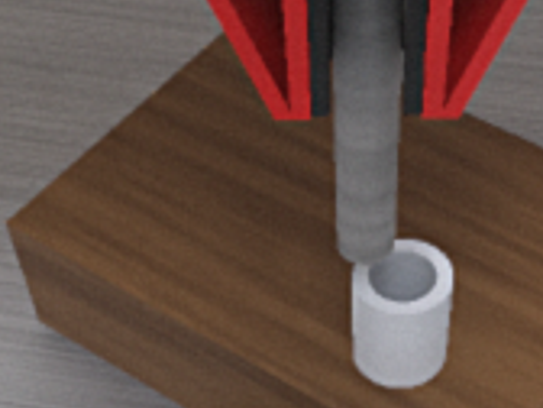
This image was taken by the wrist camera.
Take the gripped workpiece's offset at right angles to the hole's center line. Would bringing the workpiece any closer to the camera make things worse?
No

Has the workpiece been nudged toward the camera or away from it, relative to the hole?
Away from it

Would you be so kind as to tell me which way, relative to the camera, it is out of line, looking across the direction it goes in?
Away from the camera

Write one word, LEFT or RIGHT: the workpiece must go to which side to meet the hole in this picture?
RIGHT

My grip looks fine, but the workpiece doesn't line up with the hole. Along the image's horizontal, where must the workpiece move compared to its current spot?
To the right of it.
